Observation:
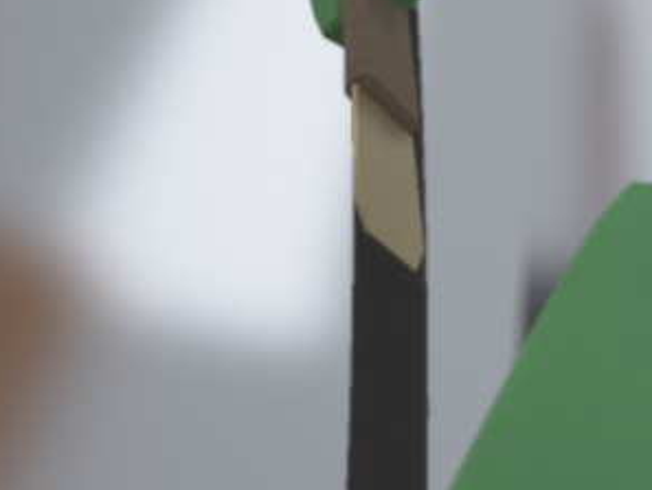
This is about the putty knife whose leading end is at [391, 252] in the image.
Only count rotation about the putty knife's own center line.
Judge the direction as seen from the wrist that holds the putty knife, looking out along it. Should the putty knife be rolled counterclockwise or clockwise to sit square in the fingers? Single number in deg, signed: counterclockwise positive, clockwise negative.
-18
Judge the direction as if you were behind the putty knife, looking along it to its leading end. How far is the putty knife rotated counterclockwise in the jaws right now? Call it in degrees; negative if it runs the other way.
18
